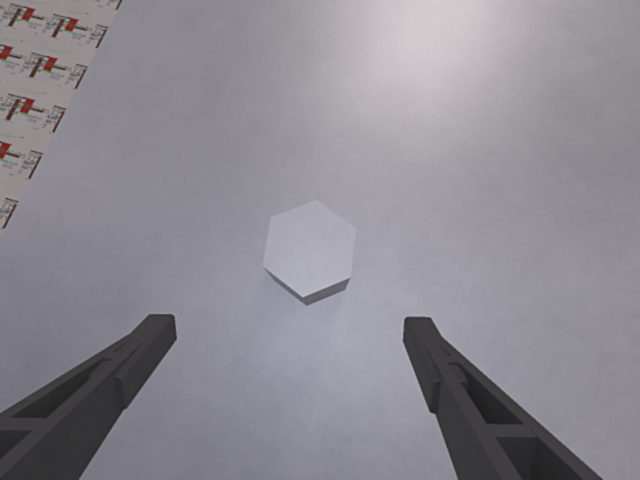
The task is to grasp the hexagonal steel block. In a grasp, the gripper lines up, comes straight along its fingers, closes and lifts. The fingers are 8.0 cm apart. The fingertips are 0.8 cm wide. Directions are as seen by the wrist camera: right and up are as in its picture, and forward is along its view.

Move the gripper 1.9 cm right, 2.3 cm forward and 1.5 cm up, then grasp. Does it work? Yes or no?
No
